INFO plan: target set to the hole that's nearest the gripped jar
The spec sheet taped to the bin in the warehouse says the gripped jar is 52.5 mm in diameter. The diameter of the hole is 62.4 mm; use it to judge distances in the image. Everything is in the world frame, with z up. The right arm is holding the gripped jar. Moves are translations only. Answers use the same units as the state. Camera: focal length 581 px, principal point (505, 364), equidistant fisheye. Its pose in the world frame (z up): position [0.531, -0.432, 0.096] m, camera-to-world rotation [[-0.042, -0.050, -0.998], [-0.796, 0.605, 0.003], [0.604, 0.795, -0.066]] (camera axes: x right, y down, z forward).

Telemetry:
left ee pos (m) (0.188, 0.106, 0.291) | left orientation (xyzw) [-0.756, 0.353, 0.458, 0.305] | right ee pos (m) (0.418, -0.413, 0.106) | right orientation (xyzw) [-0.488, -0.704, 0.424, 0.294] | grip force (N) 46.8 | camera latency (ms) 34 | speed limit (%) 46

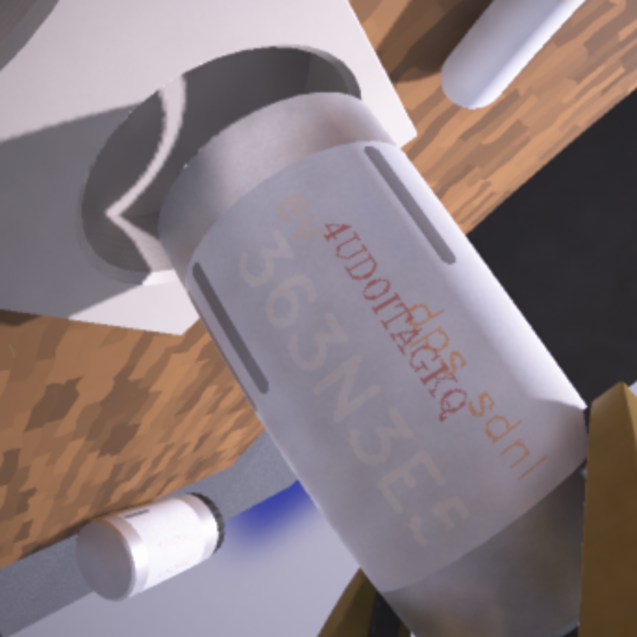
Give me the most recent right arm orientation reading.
[-0.488, -0.704, 0.424, 0.294]

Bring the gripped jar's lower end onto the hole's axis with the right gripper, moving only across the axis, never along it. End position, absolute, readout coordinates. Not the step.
(0.425, -0.407, 0.106)
